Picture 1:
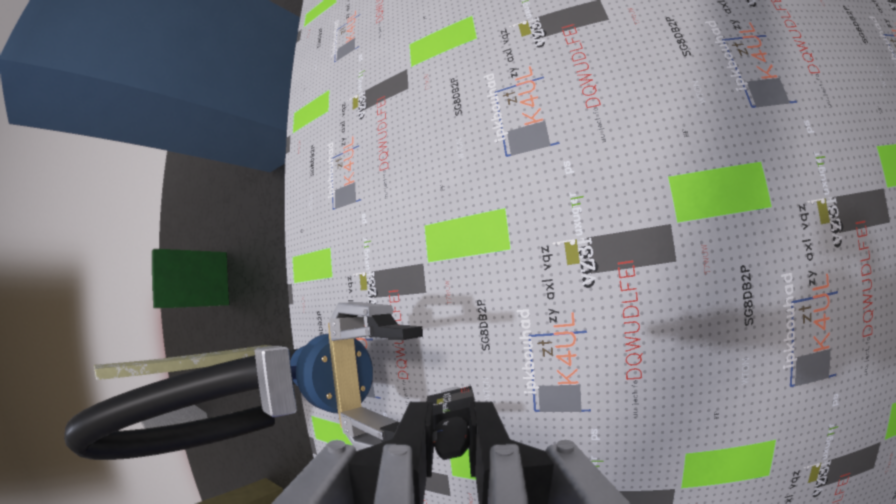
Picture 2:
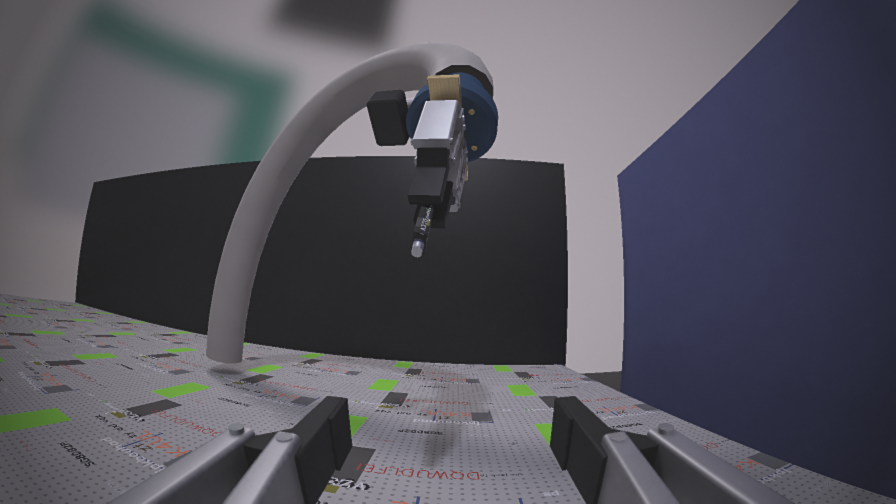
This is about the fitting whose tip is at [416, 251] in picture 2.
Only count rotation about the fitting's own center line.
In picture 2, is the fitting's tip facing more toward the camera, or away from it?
Toward
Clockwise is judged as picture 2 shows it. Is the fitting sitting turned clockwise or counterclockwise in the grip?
Clockwise
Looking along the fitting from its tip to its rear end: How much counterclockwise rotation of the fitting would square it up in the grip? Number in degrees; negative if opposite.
15
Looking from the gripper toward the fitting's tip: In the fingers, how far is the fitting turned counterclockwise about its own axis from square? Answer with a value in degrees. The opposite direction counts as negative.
15
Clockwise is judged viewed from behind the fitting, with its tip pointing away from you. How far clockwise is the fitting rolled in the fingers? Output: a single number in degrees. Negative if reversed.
-15
